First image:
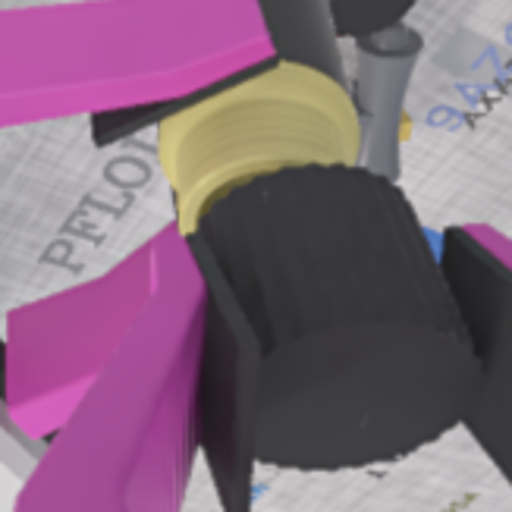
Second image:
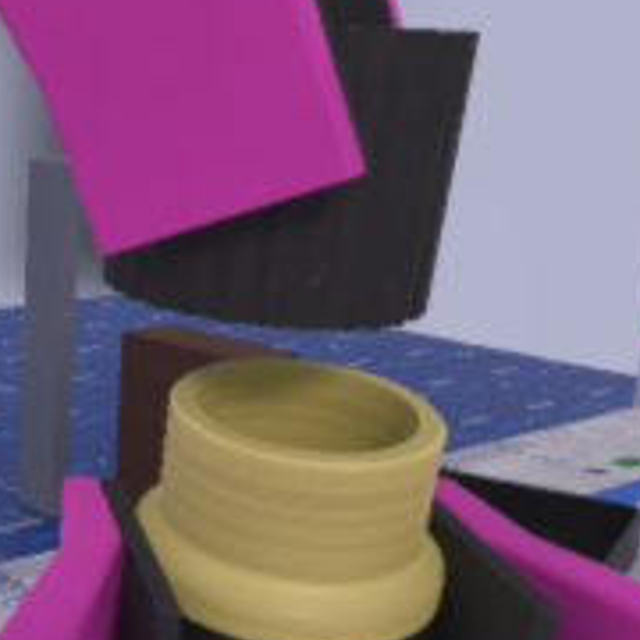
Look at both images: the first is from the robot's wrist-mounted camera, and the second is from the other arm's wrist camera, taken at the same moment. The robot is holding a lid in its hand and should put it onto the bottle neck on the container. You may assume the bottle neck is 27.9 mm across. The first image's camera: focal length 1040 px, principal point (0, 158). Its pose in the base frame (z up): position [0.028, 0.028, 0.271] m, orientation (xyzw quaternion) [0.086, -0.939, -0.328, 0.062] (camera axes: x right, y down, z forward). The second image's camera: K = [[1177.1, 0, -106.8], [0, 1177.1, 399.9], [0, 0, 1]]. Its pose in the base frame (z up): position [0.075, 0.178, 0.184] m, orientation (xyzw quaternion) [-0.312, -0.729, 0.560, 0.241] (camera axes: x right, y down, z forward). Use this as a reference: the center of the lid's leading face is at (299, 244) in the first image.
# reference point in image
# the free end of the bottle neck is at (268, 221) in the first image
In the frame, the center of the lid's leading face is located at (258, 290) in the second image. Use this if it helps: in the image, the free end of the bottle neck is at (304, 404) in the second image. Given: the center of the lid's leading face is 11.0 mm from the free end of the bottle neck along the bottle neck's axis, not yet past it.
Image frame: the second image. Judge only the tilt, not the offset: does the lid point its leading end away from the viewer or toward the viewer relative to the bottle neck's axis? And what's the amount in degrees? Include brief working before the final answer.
Leading end at (258, 290)
10 mm back along its center line: (272, 196)
If it were straight, that would be at (271, 198)
The difference has a component of 2.4 px away from the viewer
At about 2.35 px/mm, that's 2.4 / 2.35 = 1.0 mm
Its rear end leans asin(1.0 / 10) = 6° that way, so its leading end points toward the viewer
Answer: 6° toward

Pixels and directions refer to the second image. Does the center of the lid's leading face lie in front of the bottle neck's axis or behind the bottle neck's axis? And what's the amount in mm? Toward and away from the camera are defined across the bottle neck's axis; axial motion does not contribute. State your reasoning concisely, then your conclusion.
The second image: leading end at (258, 290), bottle neck at (304, 404)
The first image: leading end at (299, 244), bottle neck at (268, 221)
Let g be the gap along the axis, d the offset away from the second image's camera, and s the offset to the right in the second image
s ≈ -6.4 mm
In the second image it looks 11.4 mm out along the axis: 0.92 g + 0.39 d + 0.01 s = 11.4
In the first image it looks 3.8 mm across the axis (right is positive): 1.0 d - 0.06 s = 3.8
Solving: g = 11.0 mm, d = 3.4 mm
Answer: 3.4 mm behind
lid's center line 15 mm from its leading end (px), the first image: (325, 326)
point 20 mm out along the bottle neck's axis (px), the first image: (283, 322)
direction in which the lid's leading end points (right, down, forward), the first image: [-0.02, -0.68, 0.73]
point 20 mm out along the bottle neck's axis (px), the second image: (334, 221)
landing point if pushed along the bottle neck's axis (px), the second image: (245, 384)
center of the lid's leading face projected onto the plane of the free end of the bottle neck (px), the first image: (289, 191)
